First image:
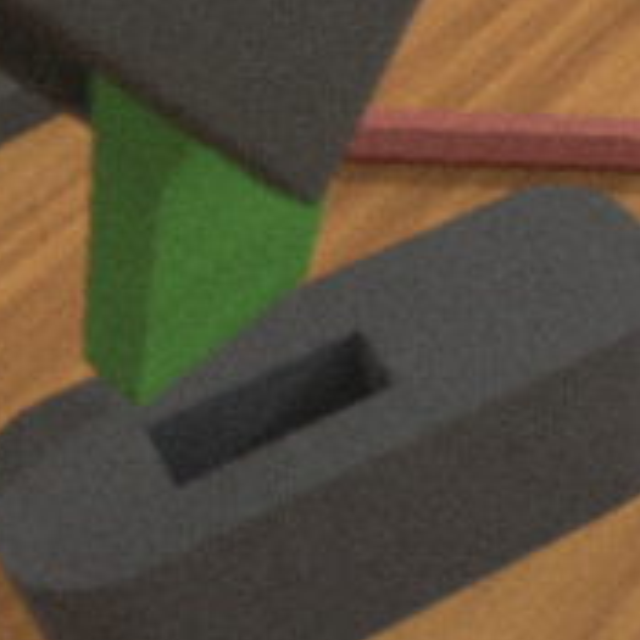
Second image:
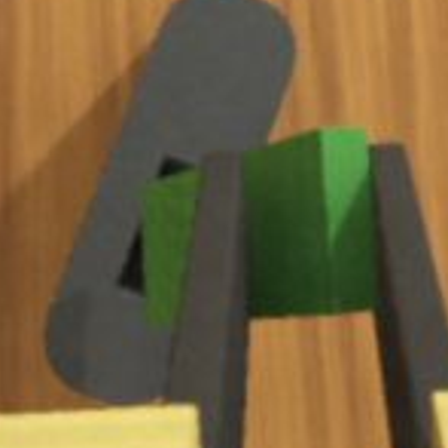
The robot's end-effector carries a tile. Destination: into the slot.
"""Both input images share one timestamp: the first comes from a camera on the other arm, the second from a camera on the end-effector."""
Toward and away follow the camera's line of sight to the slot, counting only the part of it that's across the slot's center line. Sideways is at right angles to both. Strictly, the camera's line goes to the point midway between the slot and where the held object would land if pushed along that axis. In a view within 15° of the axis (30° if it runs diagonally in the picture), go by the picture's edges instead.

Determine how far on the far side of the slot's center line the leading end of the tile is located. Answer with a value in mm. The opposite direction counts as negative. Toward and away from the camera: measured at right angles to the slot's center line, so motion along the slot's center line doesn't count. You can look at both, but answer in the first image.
0
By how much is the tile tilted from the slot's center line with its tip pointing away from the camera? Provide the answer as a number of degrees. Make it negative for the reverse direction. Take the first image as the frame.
15
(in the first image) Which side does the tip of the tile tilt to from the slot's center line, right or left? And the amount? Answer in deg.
Left, 15 deg
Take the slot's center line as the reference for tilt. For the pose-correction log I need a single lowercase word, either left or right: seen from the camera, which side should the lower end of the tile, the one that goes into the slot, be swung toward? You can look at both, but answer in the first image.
right
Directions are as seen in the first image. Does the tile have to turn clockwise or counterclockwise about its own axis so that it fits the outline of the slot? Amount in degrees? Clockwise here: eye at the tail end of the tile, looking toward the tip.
Clockwise, 22 deg
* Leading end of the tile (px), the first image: (198, 317)
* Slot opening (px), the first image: (268, 404)
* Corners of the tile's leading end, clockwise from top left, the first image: (81, 360), (253, 232), (306, 278), (137, 410)
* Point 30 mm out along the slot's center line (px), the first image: (192, 170)
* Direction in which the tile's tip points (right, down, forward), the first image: [-0.29, 0.51, 0.81]
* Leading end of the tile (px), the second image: (162, 254)
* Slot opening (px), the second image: (164, 230)
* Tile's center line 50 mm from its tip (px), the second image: (349, 218)
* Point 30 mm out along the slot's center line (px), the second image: (181, 234)
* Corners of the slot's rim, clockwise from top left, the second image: (164, 157), (211, 174), (164, 305), (115, 288)
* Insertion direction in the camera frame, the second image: [-0.23, 0.17, 0.96]
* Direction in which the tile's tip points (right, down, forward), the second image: [-0.55, 0.26, 0.80]
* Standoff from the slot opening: 14 mm
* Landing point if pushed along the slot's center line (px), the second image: (156, 250)
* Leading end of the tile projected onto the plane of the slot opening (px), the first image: (234, 419)
